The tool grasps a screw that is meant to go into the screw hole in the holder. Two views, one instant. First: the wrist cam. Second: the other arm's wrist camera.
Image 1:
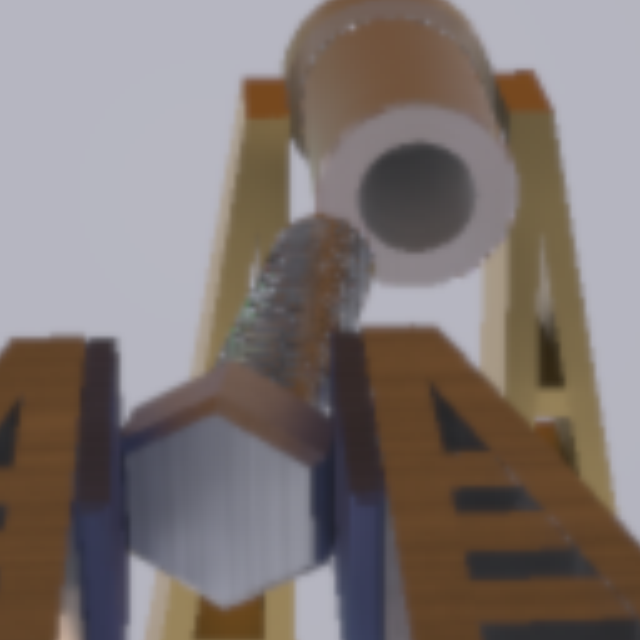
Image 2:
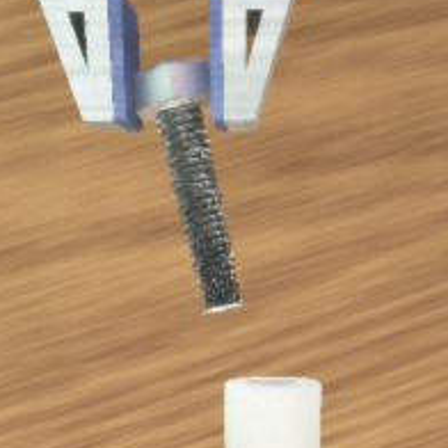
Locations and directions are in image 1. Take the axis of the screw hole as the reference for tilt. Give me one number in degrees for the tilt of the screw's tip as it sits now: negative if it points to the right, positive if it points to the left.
-12.5°

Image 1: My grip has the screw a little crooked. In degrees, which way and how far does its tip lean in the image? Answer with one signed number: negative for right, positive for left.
-12.5°

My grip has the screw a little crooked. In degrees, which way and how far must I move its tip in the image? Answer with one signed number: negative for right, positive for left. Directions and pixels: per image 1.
12.5°

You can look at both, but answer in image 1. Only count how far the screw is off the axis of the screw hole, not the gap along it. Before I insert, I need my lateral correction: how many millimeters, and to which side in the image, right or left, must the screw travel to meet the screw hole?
8.0 mm, right

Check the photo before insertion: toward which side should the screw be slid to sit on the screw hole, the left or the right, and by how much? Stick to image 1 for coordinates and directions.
The right, 8.0 mm

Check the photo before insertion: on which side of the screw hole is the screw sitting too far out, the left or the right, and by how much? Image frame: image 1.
The left, 8.0 mm
